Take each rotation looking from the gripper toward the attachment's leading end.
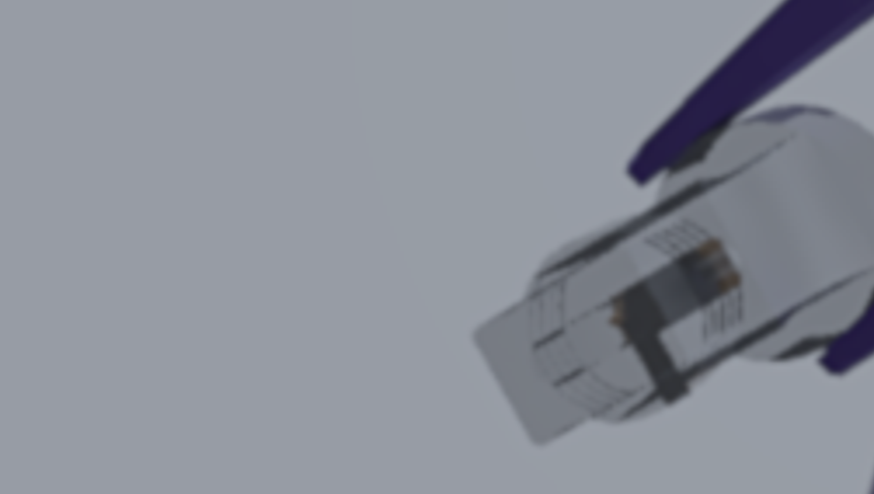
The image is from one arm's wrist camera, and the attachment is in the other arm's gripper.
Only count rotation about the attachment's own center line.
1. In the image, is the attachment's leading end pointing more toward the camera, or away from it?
Toward
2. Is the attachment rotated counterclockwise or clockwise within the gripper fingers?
Counterclockwise
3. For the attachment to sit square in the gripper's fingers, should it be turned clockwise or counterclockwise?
Clockwise
